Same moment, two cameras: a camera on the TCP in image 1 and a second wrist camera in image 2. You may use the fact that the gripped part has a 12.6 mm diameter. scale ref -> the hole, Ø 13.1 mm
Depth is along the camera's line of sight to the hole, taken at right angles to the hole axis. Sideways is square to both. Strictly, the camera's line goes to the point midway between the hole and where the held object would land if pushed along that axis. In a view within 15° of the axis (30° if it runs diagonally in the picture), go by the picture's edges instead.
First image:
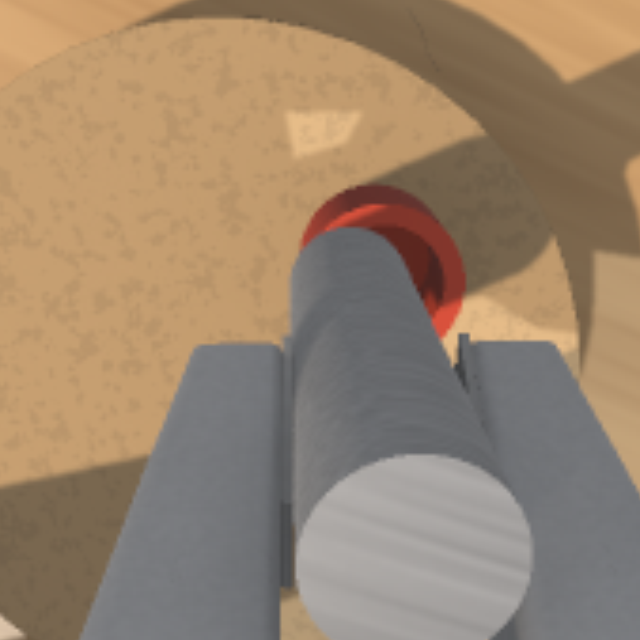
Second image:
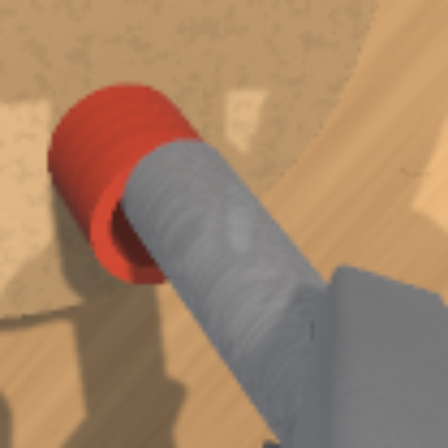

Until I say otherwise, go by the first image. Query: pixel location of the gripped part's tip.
(348, 284)

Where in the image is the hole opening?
(383, 285)

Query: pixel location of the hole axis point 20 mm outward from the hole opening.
(400, 329)

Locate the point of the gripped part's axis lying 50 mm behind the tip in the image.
(383, 432)

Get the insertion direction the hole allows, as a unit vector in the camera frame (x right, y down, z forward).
[0.00, -0.01, 1.00]

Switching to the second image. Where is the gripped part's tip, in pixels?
(176, 190)

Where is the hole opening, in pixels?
(165, 218)

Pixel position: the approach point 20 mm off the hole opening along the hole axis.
(237, 319)

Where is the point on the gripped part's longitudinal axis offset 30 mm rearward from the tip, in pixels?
(293, 345)

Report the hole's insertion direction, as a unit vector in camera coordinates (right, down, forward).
[-0.44, -0.43, 0.79]

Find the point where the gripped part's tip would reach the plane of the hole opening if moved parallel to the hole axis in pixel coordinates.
(176, 189)

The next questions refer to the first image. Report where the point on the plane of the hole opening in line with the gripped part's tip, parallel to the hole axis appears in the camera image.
(348, 284)

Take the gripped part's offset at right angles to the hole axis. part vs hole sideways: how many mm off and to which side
4 mm, left

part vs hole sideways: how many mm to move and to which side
4 mm, right

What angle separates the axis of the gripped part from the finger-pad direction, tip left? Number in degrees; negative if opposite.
0

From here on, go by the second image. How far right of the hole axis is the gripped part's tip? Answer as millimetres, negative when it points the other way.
+3

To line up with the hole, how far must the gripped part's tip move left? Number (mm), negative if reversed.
+3
